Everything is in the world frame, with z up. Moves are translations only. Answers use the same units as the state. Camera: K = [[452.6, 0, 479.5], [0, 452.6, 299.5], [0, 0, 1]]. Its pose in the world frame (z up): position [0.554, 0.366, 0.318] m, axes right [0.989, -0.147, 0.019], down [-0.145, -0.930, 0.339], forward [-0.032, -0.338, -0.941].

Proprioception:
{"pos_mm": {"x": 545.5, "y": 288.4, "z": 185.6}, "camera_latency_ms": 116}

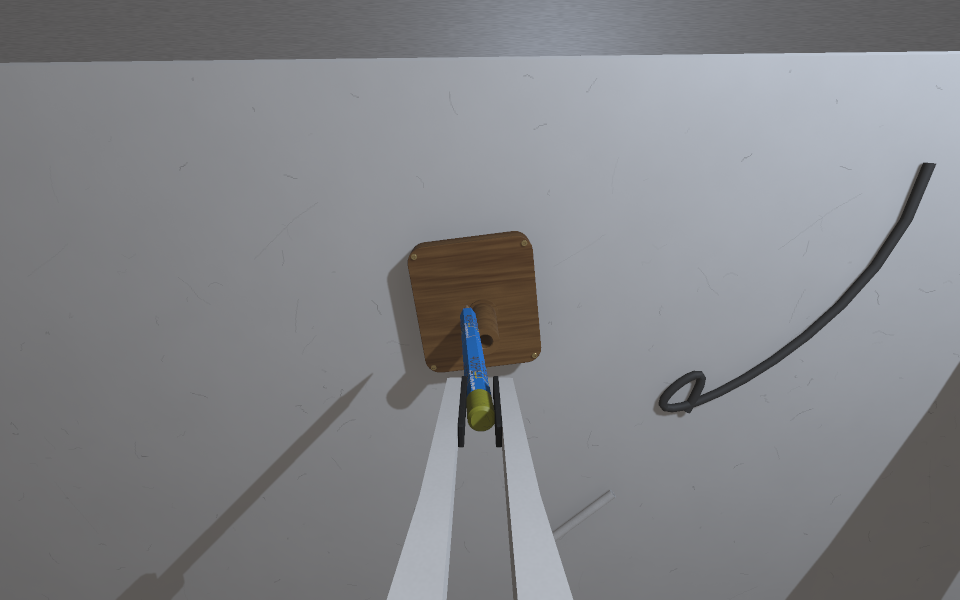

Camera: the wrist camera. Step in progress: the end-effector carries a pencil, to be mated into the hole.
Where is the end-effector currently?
{"x": 545.5, "y": 288.4, "z": 185.6}

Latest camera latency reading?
116 ms

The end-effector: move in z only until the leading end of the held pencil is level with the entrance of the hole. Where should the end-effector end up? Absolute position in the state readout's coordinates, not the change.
{"x": 545.5, "y": 288.4, "z": 180.4}
